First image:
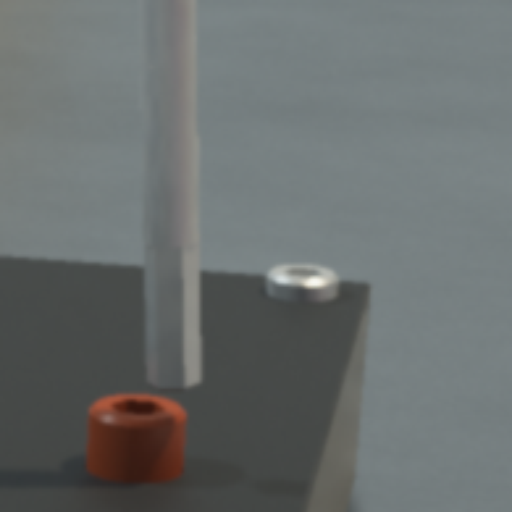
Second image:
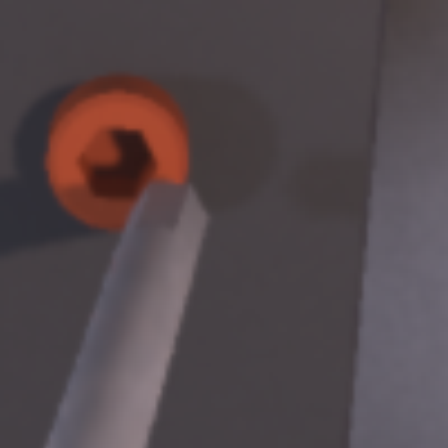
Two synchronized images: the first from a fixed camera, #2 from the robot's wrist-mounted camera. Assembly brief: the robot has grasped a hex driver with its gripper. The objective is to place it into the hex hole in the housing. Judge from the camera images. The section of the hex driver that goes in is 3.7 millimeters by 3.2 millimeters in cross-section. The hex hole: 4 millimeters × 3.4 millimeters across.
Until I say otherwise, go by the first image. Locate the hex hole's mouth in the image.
x=137, y=407

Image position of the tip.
x=173, y=385

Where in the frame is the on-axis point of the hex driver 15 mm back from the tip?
x=170, y=167

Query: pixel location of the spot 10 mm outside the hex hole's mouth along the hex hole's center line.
x=145, y=266

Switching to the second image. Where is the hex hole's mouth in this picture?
x=117, y=163

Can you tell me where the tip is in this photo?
x=169, y=214

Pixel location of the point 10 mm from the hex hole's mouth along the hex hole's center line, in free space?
x=115, y=213

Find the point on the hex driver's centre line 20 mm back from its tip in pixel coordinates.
x=135, y=321

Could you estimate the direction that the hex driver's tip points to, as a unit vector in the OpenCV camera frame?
[0.13, -0.33, 0.94]

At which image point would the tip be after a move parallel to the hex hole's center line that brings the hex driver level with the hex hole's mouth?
x=169, y=202

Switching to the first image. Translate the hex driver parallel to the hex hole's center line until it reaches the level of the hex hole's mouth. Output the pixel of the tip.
x=171, y=417

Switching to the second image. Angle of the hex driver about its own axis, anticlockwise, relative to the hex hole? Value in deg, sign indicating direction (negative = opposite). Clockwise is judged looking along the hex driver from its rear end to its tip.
1.2

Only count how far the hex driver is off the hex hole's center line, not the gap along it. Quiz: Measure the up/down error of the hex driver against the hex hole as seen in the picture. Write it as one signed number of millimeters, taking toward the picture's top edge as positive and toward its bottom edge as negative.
-2 mm

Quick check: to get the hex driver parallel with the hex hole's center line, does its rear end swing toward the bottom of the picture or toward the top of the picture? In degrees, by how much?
down, 0.4°

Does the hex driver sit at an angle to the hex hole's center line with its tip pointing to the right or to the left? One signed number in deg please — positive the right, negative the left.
4.2

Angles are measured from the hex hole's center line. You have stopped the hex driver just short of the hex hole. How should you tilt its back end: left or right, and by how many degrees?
Right, 4.2°
